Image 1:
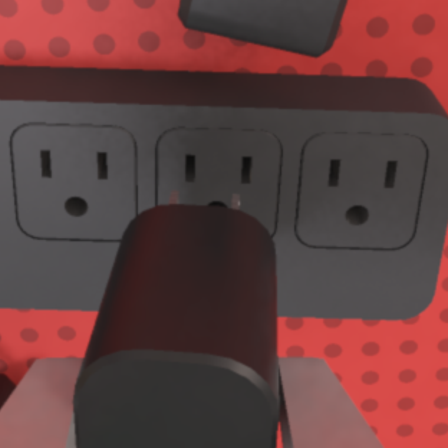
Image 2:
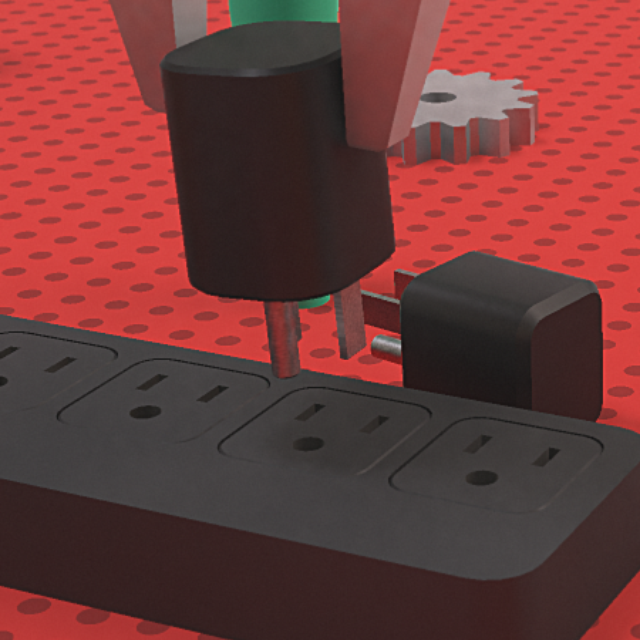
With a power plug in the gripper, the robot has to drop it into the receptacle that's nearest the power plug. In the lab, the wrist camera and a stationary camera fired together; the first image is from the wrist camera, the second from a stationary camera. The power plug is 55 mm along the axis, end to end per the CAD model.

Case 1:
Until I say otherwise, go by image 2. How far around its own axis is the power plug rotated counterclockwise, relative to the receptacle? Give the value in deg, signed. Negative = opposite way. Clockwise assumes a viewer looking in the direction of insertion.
0.3
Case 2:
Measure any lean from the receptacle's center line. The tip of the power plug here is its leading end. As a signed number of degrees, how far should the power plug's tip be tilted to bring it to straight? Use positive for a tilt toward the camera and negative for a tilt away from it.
-1.9°
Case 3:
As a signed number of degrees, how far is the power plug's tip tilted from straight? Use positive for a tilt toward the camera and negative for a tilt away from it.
+1.9°
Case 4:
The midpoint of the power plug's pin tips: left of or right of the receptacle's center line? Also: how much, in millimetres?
2.8 mm left
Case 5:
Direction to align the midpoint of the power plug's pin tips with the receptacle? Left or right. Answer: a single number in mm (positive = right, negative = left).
2.8
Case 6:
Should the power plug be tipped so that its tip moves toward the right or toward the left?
Its tip should move toward the left.
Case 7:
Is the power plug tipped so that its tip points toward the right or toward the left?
Its tip points toward the right.
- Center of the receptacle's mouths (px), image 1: (217, 189)
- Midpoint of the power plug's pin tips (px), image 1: (205, 225)
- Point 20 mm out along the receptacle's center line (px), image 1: (217, 241)
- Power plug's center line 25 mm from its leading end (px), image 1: (193, 304)
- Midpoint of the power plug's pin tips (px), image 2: (305, 361)
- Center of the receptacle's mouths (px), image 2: (326, 430)
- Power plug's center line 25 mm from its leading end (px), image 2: (288, 220)
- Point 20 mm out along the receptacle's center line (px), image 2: (320, 321)
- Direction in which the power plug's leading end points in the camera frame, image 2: [0.05, 0.94, 0.33]
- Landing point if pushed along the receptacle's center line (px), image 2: (309, 430)
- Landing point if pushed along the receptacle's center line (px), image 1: (205, 193)
